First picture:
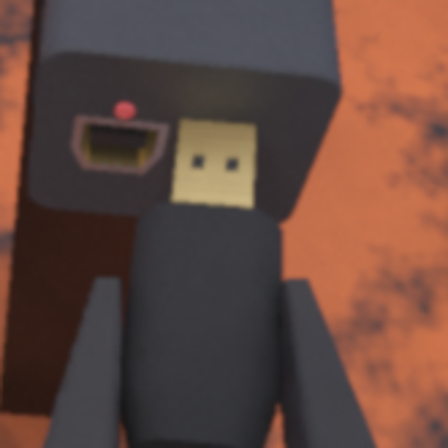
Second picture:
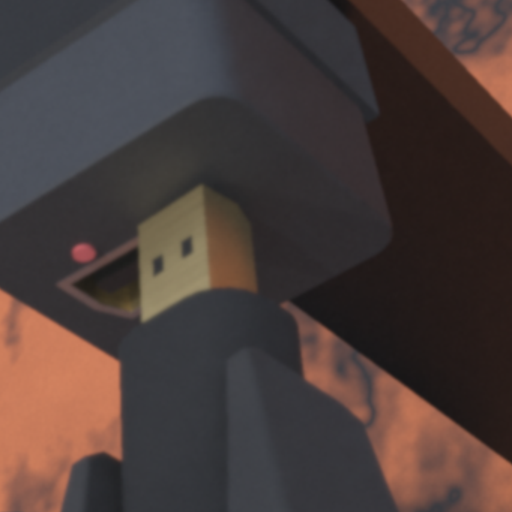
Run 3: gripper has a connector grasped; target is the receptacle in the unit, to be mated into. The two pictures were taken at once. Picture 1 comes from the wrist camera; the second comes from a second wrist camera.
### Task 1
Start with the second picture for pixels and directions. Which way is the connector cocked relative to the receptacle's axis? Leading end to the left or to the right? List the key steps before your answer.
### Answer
Leading end at [198, 219]
20 mm back along its center line: [213, 418]
If it were straight, that would be at [228, 412]
The difference has a component of 16.2 px to the left
At about 12.51 px/mm, that's 16.2 / 12.51 = 1.3 mm
Its tail end leans asin(1.3 / 20) = 4° that way, so its leading end points to the right
=> right
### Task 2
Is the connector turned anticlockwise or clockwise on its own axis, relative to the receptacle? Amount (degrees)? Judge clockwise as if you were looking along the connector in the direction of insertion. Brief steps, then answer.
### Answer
Across its leading end, its midline runs from [167, 239] to [231, 198]
Matched to the receptacle, that would run from [163, 237] to [235, 201]
So it's rolled about 8° anticlockwise
=> 8° anticlockwise
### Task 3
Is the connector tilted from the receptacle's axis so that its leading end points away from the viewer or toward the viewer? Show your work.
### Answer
If it were straight, the connector would be seen about 51° from end-on
It's seen about 53° from end-on
Its tail end leans 53 - 51 = 2° away from the viewer, so its leading end points toward the viewer
=> toward
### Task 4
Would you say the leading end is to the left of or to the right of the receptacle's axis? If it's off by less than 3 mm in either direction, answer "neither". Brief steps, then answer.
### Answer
Leading end at [198, 219], receptacle at [129, 281]
Gap along the axis ≈ 0.5 mm
Pushed straight in, it lands at [198, 215]
Its miss has a component of 76.8 px to the right
Scale that way ≈ 10.94 px/mm
Offset = 76.8 / 10.94 = 7.0 mm
=> right
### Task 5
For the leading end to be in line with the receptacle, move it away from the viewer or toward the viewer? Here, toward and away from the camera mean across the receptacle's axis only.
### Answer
away
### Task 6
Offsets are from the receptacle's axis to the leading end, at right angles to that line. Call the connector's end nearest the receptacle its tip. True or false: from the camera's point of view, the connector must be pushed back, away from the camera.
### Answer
True
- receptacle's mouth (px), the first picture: [117, 146]
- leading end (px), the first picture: [216, 142]
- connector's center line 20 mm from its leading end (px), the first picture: [204, 301]
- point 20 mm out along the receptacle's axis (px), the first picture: [110, 305]
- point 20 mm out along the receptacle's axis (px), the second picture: [150, 470]
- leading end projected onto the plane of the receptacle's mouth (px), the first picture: [216, 138]
